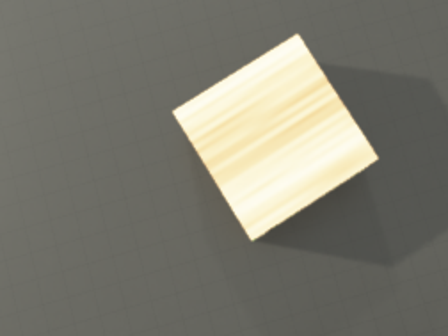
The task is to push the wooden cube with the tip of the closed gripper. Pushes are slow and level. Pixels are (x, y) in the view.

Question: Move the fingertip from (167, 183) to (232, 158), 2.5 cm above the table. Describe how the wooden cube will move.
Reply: It slides along with almost no turn.
